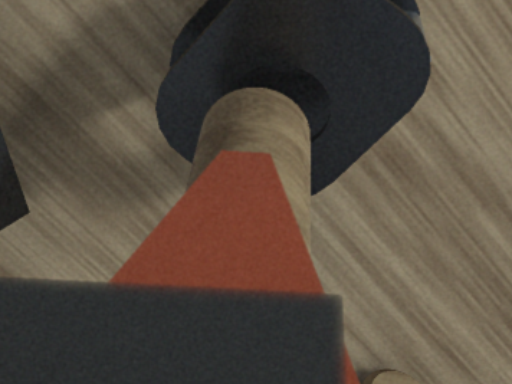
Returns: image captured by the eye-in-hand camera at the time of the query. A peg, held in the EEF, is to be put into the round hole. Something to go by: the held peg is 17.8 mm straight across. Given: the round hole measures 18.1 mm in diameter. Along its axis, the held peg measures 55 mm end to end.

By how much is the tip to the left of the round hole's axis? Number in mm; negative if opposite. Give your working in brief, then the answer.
Tip at (256, 130), round hole at (278, 109)
Gap along the axis ≈ 6.2 mm
Pushed straight in, it lands at (258, 109)
Its miss has a component of 19.8 px to the left
Scale that way ≈ 5.79 px/mm
Offset = 19.8 / 5.79 = 3.4 mm
Final answer: 3.4
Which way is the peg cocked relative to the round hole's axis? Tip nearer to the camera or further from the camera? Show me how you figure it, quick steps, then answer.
If it were straight, the peg would be seen about 36° from end-on
It's seen about 30° from end-on
Its back end leans 36 - 30 = 6° nearer to the camera, so its tip points further from the camera
Final answer: Further
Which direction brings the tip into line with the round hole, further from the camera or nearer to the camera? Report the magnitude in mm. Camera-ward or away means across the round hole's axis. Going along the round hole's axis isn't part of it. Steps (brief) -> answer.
Tip at (256, 130), round hole at (278, 109)
Gap along the axis ≈ 6.2 mm
Pushed straight in, it lands at (258, 109)
Its miss has a component of 1.7 px further from the camera
Scale that way ≈ 4.83 px/mm
Offset = 1.7 / 4.83 = 0.4 mm
Final answer: Nearer, 0.4 mm
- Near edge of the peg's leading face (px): (259, 93)
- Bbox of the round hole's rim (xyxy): [226, 64, 330, 151]
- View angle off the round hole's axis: 35°
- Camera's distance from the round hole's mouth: 13.9 cm
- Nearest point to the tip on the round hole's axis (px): (277, 130)
